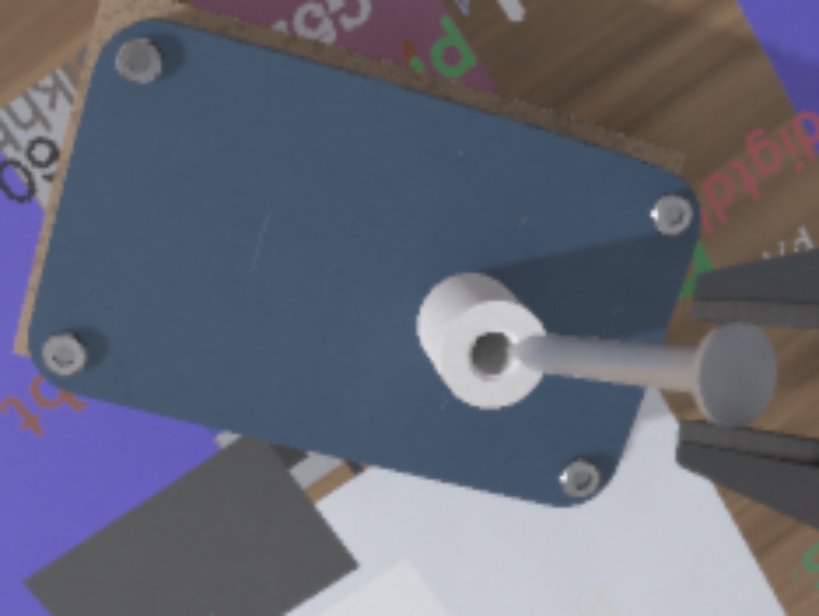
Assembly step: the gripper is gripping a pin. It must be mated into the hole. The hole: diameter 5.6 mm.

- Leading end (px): (508, 349)
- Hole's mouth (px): (494, 355)
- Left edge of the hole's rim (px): (472, 355)
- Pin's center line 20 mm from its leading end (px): (605, 360)
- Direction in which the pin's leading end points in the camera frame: [-0.38, -0.03, 0.92]
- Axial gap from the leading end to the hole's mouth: 4.5 mm
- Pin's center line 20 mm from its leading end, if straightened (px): (554, 403)
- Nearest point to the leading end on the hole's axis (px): (503, 365)
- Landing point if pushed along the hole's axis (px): (499, 339)
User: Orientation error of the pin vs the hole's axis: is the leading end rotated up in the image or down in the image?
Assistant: Down
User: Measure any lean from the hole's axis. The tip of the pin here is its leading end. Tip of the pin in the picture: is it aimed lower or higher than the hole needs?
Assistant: lower
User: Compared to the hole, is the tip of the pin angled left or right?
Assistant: Left.
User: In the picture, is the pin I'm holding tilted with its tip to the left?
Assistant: Yes
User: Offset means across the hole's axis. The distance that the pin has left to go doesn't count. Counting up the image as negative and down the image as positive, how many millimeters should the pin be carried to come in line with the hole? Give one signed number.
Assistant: +2.0 mm
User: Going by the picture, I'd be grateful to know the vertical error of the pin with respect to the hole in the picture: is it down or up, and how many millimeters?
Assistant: Up, 2.0 mm
